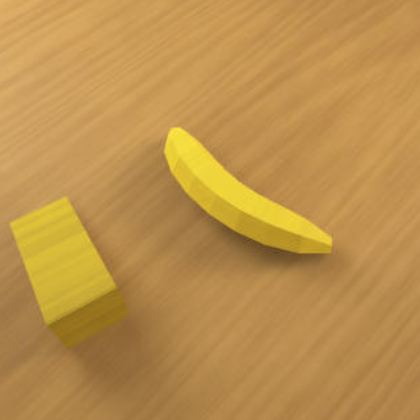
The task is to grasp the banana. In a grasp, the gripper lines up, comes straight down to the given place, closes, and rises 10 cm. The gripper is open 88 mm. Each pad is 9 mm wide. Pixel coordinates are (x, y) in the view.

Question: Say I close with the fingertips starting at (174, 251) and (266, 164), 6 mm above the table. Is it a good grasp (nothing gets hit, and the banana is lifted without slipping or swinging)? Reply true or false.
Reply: true
